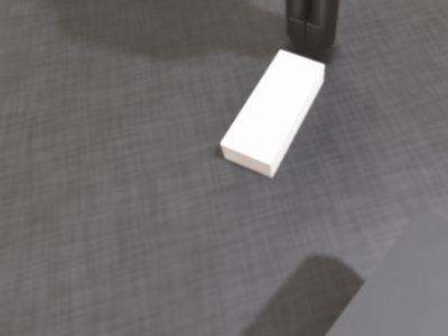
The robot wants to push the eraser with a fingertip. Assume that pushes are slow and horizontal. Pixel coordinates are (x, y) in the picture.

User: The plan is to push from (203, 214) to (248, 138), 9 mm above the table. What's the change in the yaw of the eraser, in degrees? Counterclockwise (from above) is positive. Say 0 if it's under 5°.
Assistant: 0
